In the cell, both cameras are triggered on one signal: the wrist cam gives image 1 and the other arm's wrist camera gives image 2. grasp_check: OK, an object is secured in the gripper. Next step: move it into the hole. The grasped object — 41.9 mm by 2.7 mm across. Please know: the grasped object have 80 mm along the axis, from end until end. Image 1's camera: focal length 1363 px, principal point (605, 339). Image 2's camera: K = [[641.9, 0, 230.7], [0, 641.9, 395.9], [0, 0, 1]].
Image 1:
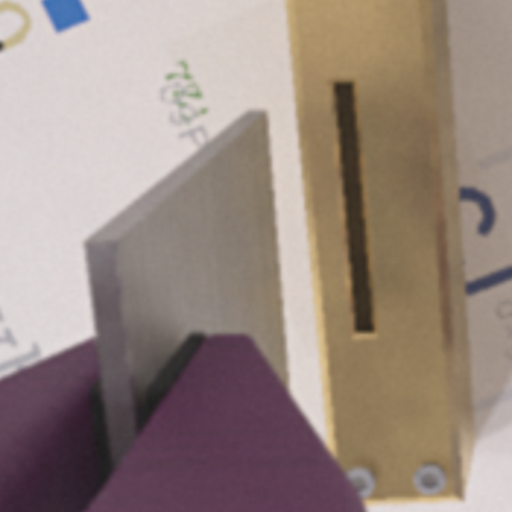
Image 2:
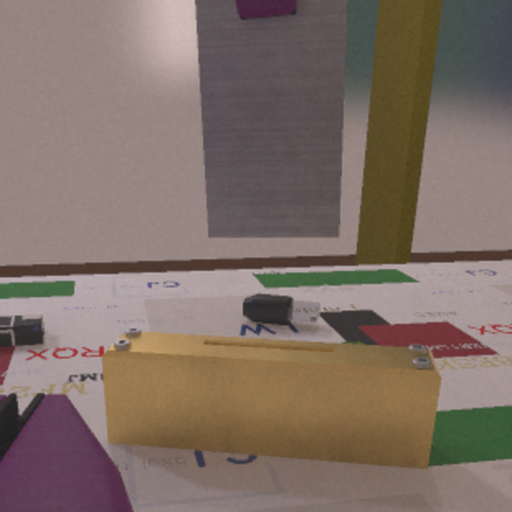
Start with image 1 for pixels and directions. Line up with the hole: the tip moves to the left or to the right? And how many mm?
6.8 mm right

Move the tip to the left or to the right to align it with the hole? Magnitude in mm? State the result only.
6.8 mm right

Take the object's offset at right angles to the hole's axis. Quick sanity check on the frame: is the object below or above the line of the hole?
Below

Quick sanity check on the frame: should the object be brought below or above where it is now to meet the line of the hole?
Above

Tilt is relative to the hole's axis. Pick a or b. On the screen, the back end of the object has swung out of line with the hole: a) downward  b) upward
a
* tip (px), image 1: (270, 257)
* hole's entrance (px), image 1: (353, 211)
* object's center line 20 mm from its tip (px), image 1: (246, 294)
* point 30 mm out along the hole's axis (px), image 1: (323, 245)
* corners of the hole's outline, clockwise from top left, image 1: (332, 82), (353, 81), (374, 334), (354, 334)
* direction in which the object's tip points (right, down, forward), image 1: [-0.08, -0.29, 0.95]
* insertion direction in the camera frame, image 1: [-0.03, -0.25, 0.97]
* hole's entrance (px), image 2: (269, 345)
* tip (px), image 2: (273, 237)
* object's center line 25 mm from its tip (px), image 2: (272, 154)
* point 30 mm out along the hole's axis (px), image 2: (272, 255)
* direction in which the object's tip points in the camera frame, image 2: [0.04, 0.89, 0.45]
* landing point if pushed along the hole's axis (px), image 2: (269, 339)
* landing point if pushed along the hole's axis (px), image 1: (313, 216)
